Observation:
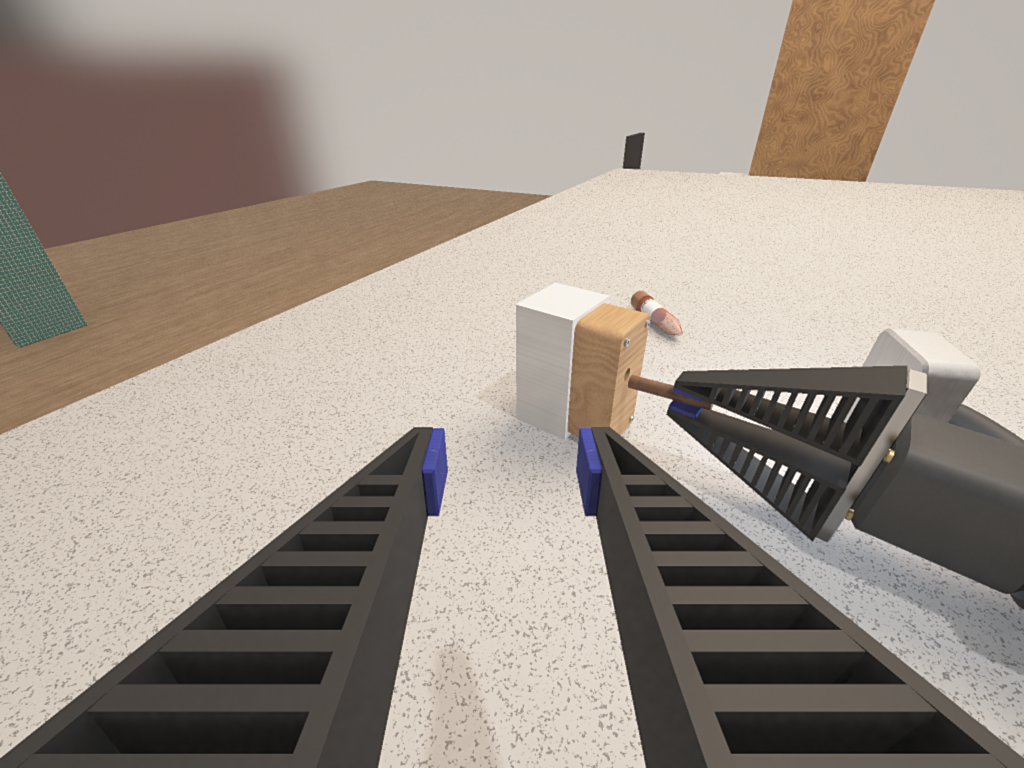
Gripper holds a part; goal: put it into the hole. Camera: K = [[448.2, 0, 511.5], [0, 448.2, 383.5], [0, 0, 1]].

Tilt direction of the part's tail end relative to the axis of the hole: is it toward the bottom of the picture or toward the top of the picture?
Up

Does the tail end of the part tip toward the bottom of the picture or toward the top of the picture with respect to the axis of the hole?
Up
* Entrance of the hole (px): (627, 374)
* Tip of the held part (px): (630, 381)
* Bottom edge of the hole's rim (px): (624, 381)
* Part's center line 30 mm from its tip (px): (686, 396)
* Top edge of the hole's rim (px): (629, 368)
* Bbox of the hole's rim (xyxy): [623, 368, 630, 381]
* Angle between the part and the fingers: 6 degrees
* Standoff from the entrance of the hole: 3 mm
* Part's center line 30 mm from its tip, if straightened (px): (685, 399)
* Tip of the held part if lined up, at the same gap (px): (632, 376)
